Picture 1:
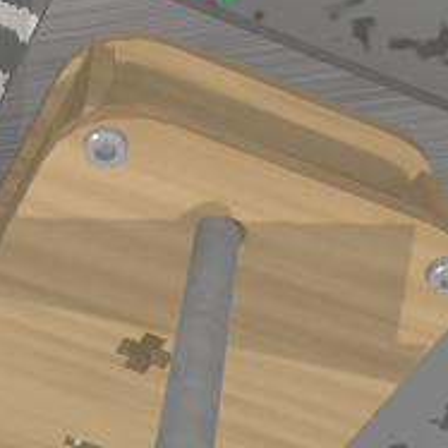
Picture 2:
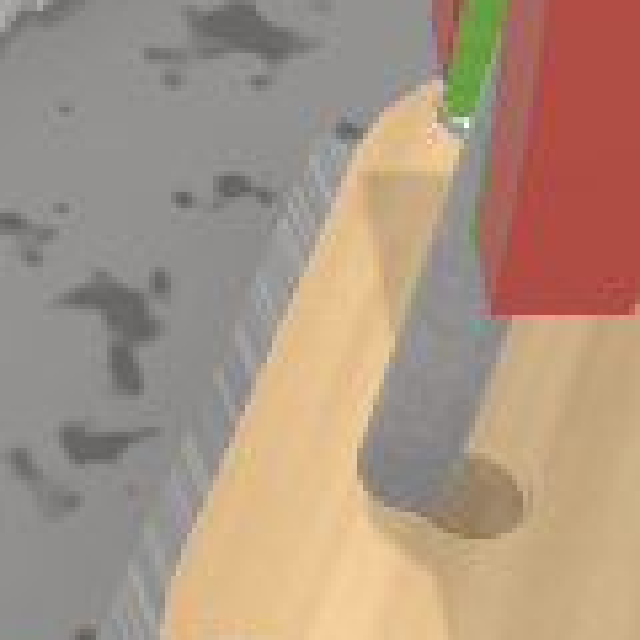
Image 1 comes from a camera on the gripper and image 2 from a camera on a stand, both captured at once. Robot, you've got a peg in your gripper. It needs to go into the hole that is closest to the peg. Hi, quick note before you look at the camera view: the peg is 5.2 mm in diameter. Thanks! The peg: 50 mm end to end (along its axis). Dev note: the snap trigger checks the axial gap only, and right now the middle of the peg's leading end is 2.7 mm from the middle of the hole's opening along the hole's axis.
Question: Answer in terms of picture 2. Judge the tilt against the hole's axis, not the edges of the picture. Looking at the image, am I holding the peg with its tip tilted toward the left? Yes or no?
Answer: Yes

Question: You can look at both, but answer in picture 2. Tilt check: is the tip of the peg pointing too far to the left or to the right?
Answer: left
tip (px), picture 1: [217, 230]
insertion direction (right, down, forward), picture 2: [0.01, 0.74, 0.67]
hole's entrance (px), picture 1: [222, 237]
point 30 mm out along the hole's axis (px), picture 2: [553, 108]

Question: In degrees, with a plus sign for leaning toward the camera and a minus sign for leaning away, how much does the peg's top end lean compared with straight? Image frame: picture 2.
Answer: +10.3°
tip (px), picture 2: [404, 470]
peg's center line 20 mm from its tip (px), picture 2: [471, 280]

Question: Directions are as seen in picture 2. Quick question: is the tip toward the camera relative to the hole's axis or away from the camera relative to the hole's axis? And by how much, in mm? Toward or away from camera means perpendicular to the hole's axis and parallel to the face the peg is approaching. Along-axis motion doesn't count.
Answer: toward, 2 mm
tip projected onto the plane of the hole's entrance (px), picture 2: [397, 502]
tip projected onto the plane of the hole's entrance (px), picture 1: [216, 212]
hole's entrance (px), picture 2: [469, 489]
